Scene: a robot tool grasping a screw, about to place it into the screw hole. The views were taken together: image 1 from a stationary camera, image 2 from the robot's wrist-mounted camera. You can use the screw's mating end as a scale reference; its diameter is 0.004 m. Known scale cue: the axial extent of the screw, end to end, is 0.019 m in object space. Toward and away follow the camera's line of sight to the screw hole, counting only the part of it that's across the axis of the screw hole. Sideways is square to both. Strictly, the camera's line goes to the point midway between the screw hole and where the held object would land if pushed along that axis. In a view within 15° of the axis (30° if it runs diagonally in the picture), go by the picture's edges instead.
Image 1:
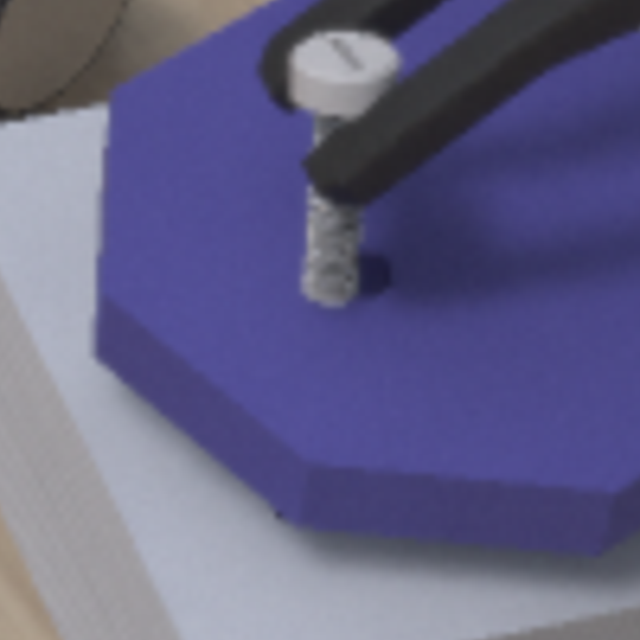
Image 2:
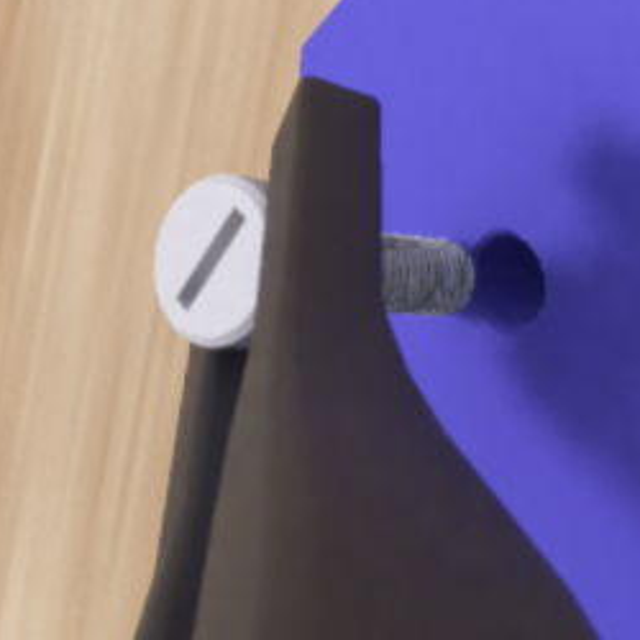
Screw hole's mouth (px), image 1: (360, 271)
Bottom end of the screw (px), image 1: (330, 291)
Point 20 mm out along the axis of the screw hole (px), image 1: (401, 69)
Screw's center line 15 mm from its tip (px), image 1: (342, 108)
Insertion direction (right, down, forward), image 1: [-0.03, 0.63, 0.78]
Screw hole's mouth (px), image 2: (506, 281)
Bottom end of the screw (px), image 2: (445, 278)
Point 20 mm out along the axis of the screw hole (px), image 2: (213, 359)
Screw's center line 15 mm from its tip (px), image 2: (270, 263)
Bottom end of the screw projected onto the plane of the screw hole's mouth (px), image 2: (453, 276)
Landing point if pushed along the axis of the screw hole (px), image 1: (328, 298)
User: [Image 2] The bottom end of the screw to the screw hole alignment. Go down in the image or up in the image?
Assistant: Down
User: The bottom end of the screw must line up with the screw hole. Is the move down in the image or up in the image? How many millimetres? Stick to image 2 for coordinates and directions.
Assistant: Down, 1 mm
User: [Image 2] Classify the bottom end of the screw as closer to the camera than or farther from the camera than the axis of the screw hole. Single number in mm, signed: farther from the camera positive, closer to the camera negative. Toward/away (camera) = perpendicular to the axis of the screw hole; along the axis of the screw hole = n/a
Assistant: 4
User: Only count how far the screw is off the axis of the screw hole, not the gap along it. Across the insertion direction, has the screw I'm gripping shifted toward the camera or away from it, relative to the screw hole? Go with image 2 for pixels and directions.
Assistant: It has shifted away from the camera.
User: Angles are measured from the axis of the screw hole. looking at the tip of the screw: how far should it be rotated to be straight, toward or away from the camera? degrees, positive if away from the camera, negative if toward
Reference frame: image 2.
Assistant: -12°
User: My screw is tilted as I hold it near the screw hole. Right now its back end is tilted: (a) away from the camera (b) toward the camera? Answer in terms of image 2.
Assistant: b
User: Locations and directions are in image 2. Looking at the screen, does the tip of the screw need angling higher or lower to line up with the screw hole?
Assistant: Higher
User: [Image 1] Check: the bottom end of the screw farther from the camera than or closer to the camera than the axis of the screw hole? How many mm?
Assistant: Closer, 3 mm
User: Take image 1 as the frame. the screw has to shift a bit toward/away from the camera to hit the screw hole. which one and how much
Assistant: away, 3 mm
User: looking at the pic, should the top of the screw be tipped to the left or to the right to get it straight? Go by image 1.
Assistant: right
